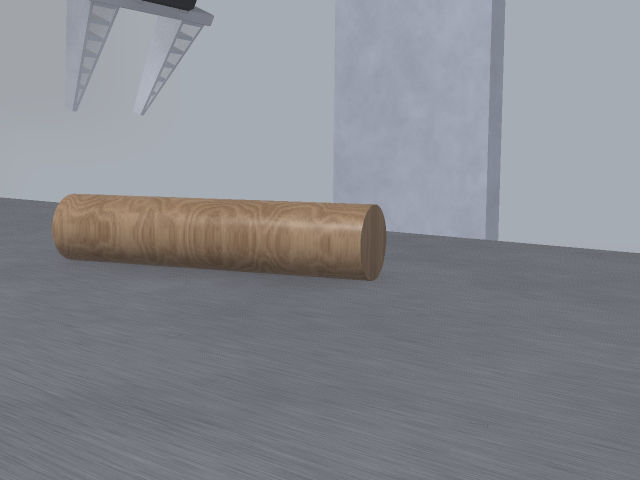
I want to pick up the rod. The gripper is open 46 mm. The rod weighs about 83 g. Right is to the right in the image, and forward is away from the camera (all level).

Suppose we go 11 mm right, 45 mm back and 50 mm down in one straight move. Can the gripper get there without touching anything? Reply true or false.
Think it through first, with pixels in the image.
Path of the gripper's tip: (106, 111) to (108, 220)
Height above the table: 74 mm to 24 mm
After 55 mm, a finger hits the rod at (146, 196).
Answer: false
